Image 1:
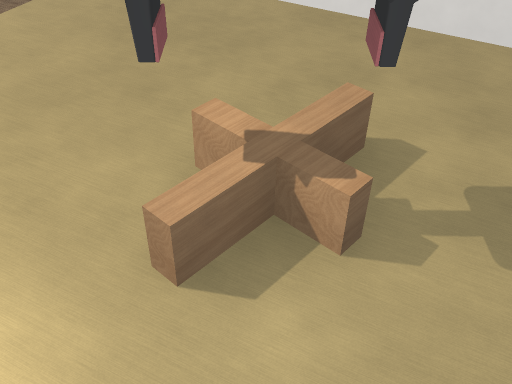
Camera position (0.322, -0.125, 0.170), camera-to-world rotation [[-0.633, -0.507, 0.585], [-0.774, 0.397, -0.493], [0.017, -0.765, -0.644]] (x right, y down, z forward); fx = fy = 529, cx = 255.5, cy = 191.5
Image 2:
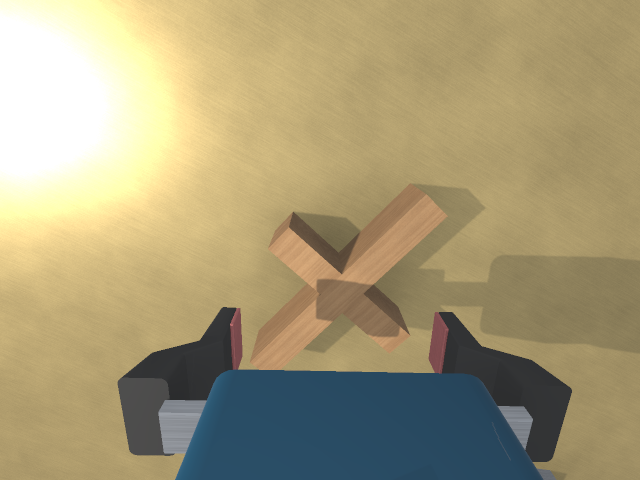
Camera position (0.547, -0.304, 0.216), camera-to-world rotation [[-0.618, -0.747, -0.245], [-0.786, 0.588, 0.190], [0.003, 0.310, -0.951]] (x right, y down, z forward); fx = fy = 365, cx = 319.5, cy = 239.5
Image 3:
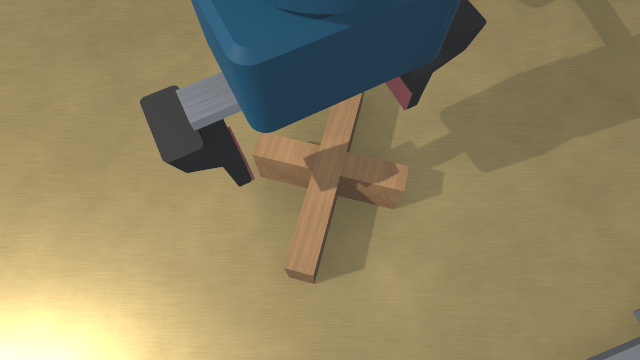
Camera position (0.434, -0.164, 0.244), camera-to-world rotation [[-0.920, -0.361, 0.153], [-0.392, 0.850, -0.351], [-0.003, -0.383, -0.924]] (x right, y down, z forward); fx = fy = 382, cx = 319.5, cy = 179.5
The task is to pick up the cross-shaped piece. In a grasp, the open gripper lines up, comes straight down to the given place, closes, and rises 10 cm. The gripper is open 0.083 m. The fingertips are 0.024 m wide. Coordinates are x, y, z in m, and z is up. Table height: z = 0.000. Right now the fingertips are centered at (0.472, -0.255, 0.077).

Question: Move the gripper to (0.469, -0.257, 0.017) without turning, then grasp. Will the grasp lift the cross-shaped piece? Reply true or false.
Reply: true

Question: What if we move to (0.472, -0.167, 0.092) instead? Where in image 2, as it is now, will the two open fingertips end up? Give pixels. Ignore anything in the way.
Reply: (86, 458) and (273, 461)

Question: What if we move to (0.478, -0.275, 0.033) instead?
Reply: (278, 260) and (432, 263)

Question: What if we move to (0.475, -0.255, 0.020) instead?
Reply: (257, 274) and (399, 277)
